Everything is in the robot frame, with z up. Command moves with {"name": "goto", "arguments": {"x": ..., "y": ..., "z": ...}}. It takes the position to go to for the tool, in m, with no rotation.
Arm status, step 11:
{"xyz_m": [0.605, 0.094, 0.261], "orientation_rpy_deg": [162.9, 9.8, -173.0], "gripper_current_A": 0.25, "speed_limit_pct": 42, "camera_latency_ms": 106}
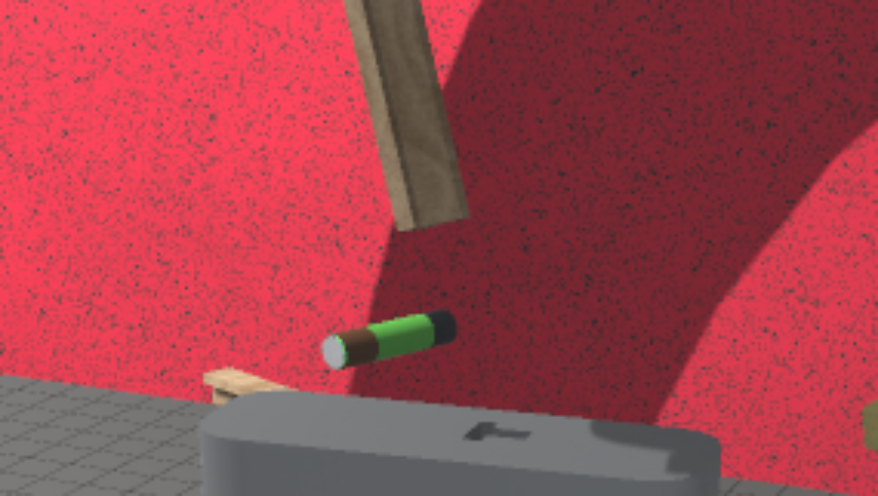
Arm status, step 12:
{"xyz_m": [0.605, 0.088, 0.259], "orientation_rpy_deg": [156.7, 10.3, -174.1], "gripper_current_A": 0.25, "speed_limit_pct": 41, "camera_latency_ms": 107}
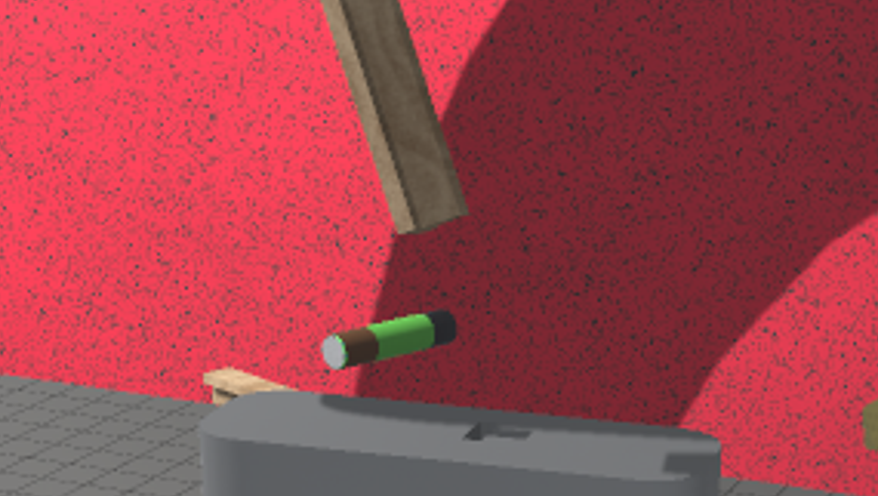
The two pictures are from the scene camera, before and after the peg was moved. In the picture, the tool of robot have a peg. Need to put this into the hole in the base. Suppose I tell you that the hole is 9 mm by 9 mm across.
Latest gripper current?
0.25 A
